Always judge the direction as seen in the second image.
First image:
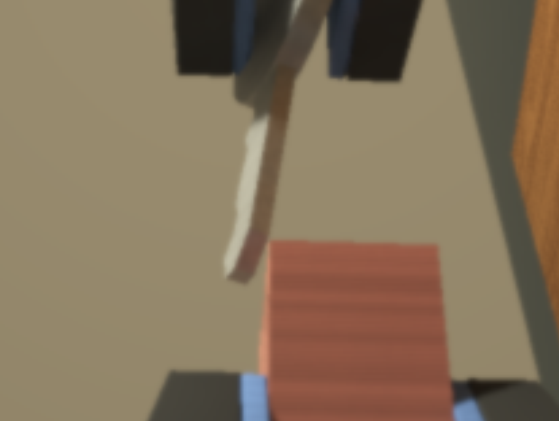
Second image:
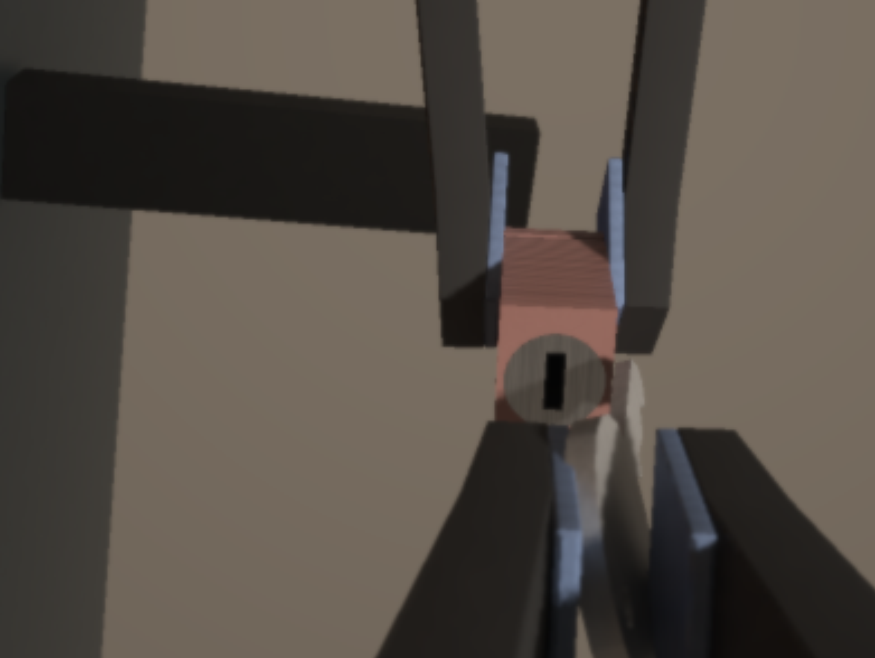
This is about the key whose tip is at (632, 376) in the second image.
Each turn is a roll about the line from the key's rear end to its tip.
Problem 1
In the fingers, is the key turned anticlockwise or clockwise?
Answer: anticlockwise
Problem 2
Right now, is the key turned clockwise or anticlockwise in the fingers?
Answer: anticlockwise
